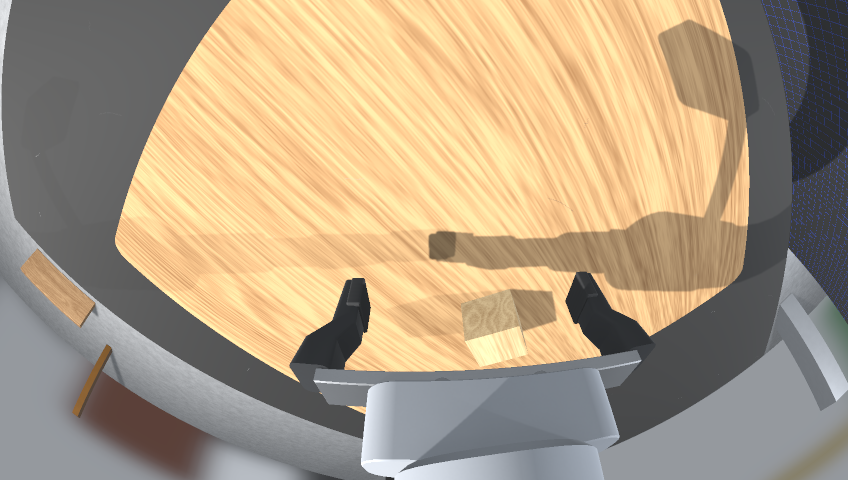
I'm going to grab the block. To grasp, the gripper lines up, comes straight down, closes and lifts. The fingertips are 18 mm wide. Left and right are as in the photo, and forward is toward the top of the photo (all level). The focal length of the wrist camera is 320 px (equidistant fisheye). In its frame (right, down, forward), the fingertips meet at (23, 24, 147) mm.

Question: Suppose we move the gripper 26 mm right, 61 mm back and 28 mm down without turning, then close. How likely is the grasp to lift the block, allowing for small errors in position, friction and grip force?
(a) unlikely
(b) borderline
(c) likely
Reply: c

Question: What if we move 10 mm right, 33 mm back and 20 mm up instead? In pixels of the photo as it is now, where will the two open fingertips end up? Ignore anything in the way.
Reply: (391, 367) and (577, 355)

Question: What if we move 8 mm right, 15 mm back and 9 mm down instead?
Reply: (388, 299) and (569, 292)

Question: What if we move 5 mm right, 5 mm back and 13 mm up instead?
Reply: (377, 321) and (584, 312)

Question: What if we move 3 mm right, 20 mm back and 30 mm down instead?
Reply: (383, 278) and (548, 274)

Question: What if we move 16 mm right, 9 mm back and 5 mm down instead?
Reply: (402, 299) and (587, 291)
